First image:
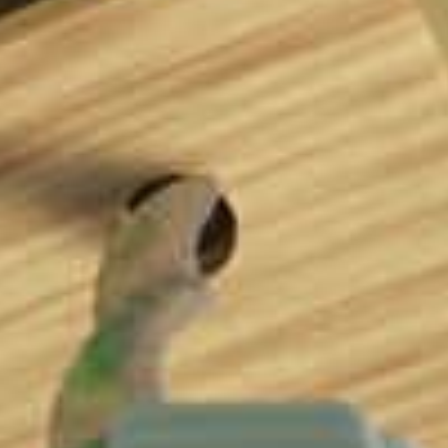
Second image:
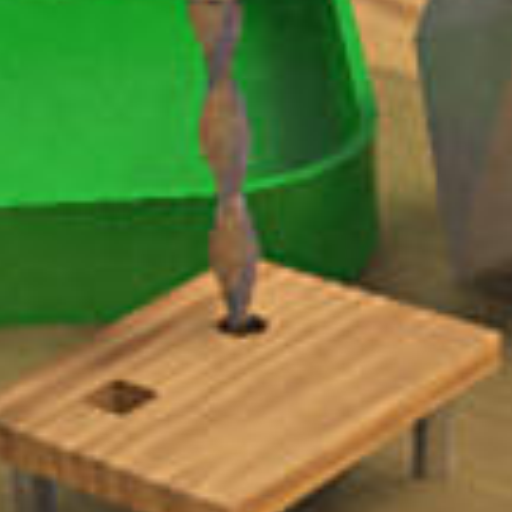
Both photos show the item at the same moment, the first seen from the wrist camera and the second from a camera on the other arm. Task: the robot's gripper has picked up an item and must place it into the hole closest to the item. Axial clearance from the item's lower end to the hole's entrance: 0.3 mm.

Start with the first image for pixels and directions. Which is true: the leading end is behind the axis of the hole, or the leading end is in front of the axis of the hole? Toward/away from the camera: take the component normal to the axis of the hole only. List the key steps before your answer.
The first image: leading end at (177, 215), hole at (178, 230)
The second image: leading end at (238, 320), hole at (242, 325)
Let g be the gap along the axis, d the offset away from the first image's camera, and s the offset to the right in the first image
s ≈ -0.2 mm
In the first image it looks -0.8 mm out along the axis: 0.36 g + 0.93 d = -0.8
In the second image it looks 0.6 mm out along the axis: 0.9 g - 0.42 d + 0.12 s = 0.6
Solving: g = 0.2 mm, d = -1.0 mm
Final answer: In front
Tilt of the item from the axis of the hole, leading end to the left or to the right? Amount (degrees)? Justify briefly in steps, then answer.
Leading end at (177, 215)
20 mm back along its center line: (129, 378)
If it were straight, that would be at (149, 370)
The difference has a component of 18.4 px to the left
At about 22.39 px/mm, that's 18.4 / 22.39 = 0.8 mm
Its back end leans asin(0.8 / 20) = 2° that way, so its leading end points to the right
Final answer: Right, 2°
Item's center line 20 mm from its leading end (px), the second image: (225, 160)
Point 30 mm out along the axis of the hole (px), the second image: (231, 75)
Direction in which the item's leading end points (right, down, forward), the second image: [0.07, 0.78, 0.63]
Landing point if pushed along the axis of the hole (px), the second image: (238, 322)
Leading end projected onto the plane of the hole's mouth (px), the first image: (178, 213)
